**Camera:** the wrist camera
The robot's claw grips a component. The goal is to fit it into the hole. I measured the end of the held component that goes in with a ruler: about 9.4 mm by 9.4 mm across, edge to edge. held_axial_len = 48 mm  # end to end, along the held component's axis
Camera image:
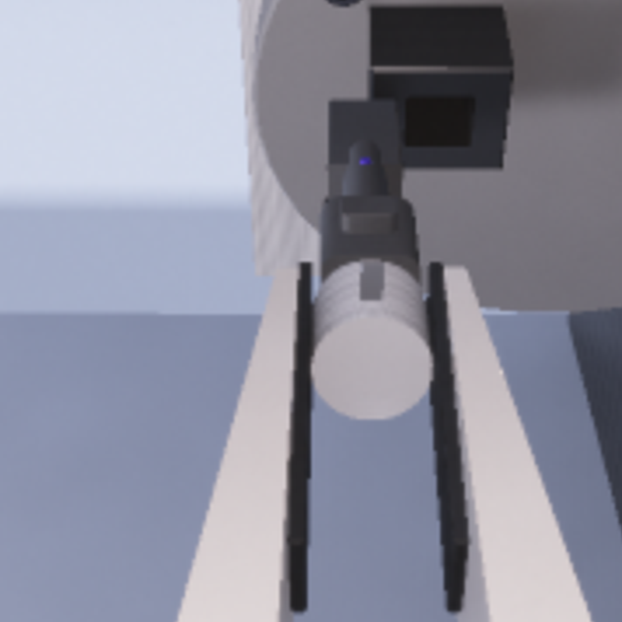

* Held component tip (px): [362, 128]
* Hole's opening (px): [439, 122]
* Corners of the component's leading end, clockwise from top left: [330, 100], [395, 99], [393, 155], [330, 155]
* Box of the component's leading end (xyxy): [330, 99, 395, 155]
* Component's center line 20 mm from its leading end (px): [365, 210]
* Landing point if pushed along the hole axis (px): [362, 110]
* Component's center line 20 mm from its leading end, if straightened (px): [364, 237]
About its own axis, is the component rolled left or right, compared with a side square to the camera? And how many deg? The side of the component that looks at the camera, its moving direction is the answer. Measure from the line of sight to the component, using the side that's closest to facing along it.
2 degrees right
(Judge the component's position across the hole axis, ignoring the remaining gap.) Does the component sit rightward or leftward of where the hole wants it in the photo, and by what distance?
Leftward, 10.8 mm
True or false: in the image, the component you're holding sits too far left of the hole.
True
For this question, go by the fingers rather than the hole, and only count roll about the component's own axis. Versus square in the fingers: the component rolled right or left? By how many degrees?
0 degrees
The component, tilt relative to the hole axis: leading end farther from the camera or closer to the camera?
Farther
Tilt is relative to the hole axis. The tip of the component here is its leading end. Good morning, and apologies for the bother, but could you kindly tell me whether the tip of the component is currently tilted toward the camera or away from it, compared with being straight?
Away
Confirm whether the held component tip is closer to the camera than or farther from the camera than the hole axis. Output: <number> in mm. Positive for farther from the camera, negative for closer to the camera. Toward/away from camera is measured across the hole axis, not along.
-3.0
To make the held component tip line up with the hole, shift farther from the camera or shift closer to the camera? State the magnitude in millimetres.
3.0 mm farther
